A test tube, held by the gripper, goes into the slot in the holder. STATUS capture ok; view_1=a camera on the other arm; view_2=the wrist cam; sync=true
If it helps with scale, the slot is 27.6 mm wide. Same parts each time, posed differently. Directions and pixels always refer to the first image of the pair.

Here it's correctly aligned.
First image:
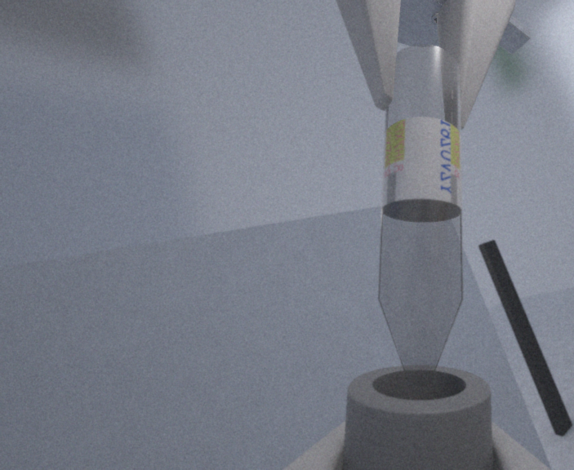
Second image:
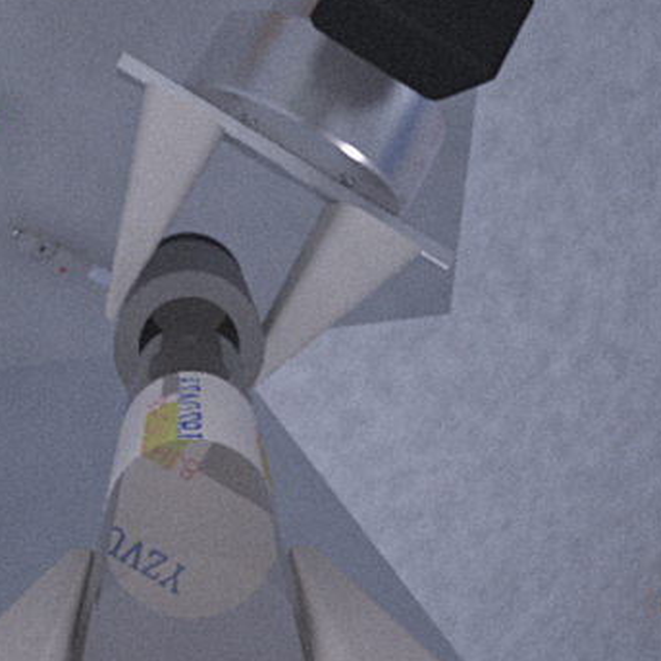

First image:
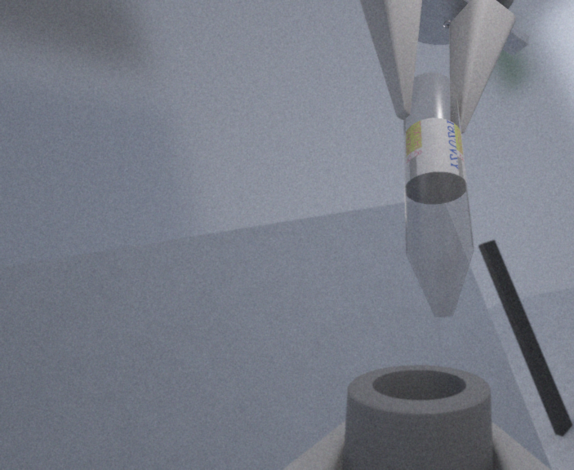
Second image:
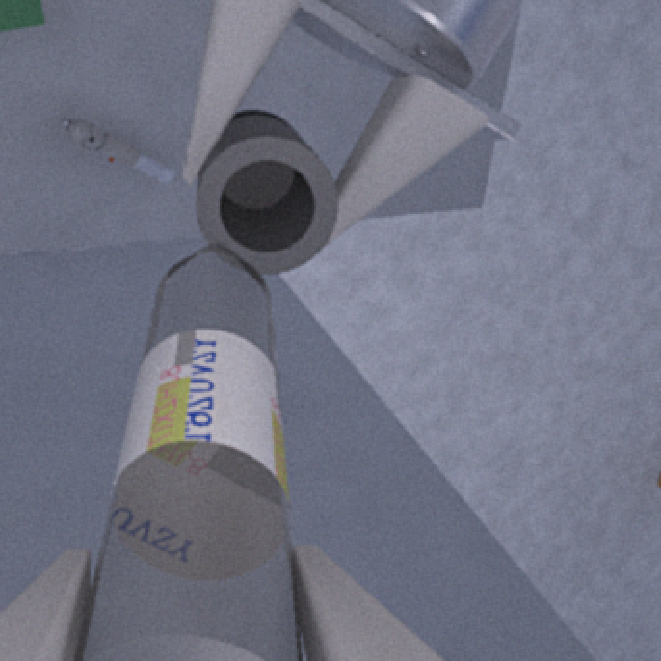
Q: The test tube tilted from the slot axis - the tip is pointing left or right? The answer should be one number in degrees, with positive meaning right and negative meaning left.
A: +3
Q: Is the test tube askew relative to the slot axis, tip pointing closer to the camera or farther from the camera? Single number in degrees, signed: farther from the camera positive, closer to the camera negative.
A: -9

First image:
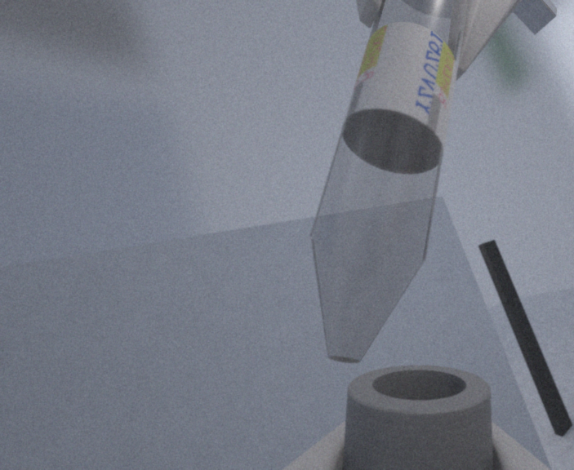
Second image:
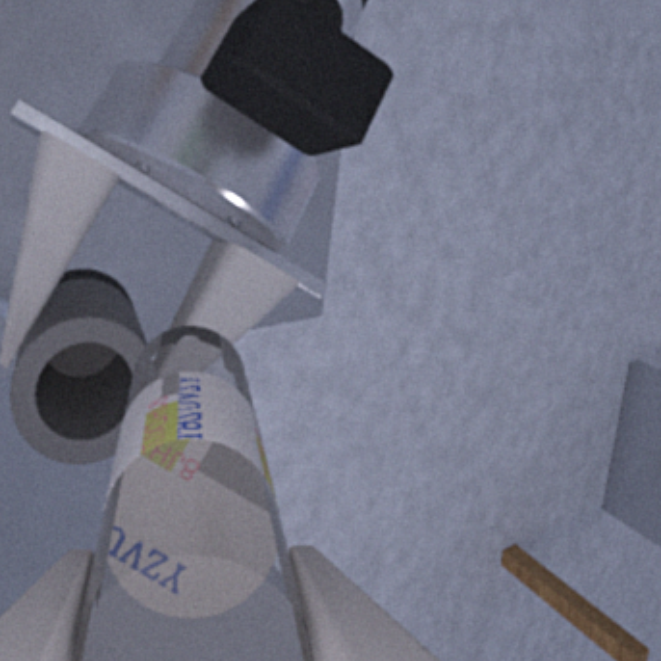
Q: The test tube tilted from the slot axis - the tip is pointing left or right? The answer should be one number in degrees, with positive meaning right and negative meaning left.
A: -9
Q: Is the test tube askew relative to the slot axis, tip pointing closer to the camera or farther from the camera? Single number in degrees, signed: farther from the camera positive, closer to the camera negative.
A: -5

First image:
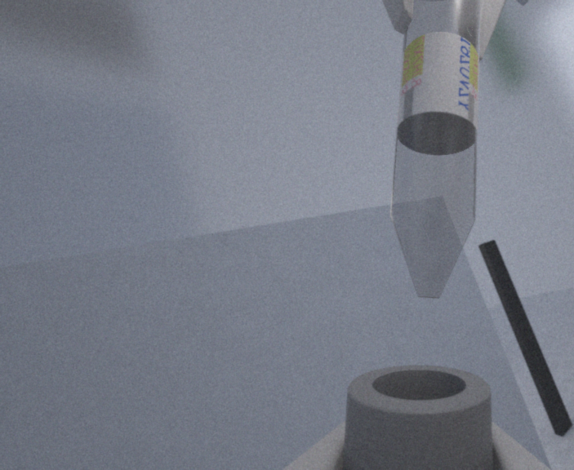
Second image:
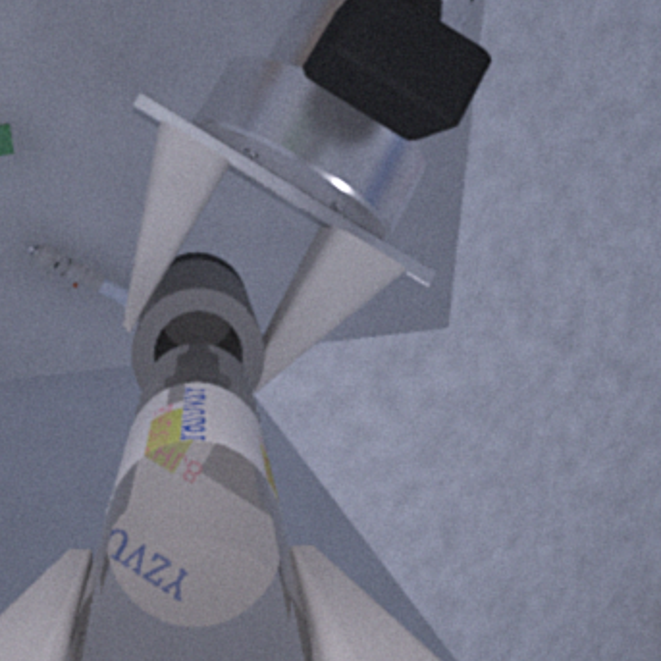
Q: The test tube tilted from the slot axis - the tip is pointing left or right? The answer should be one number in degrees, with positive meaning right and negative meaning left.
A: -2
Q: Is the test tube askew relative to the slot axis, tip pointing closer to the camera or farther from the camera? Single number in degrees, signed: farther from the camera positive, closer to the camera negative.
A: +2

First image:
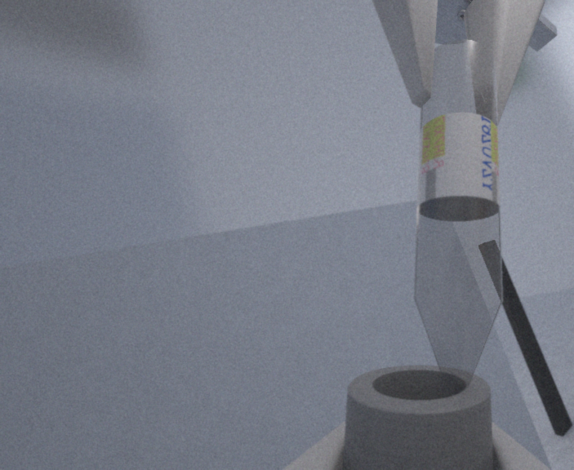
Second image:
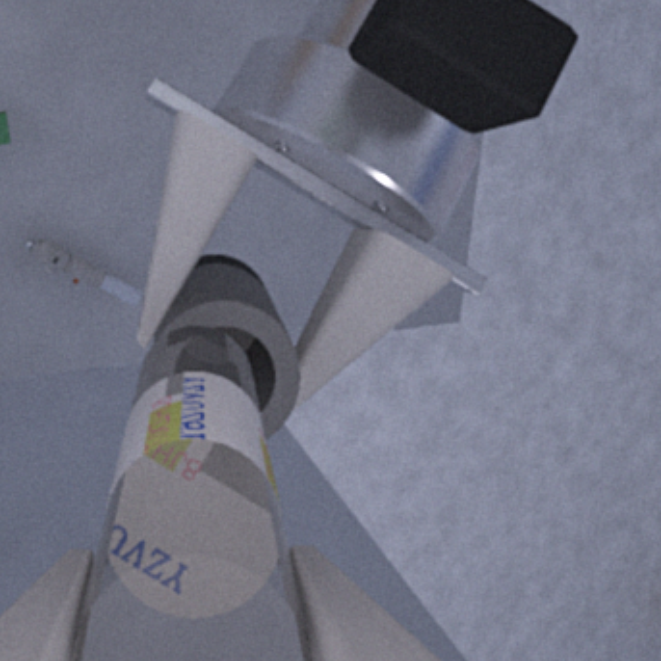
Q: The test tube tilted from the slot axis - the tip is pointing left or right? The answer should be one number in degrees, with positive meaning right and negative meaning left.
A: -1
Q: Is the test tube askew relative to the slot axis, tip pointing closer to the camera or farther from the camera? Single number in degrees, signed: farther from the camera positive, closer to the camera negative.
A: -1

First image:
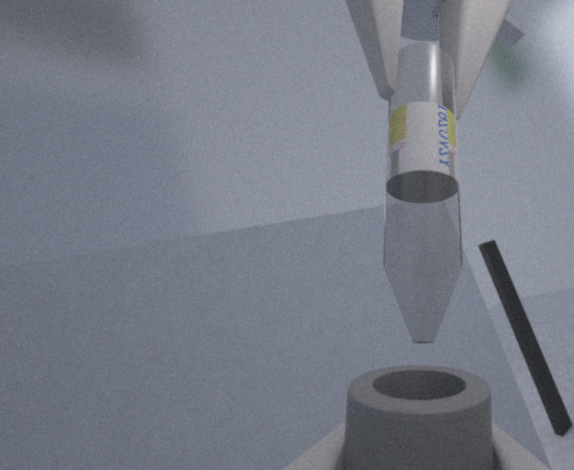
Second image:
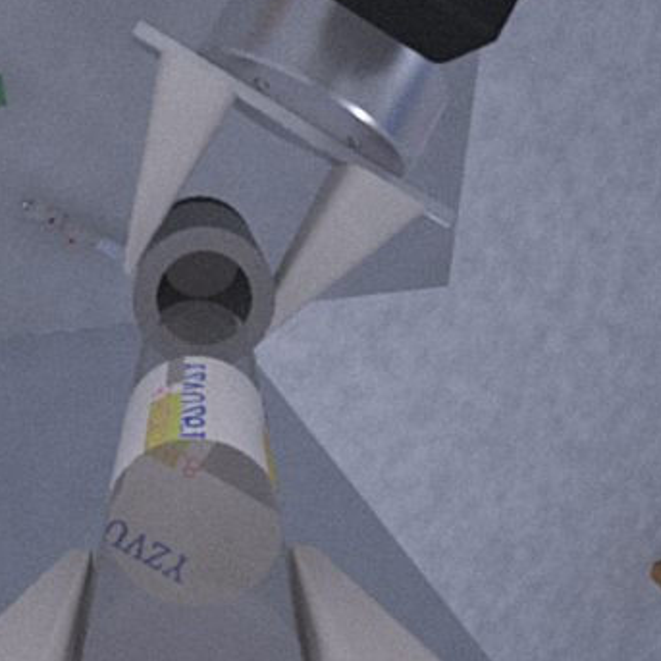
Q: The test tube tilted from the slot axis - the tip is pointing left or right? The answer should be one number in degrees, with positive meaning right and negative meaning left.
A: +1
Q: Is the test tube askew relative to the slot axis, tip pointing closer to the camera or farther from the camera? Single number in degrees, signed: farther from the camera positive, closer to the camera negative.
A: -4
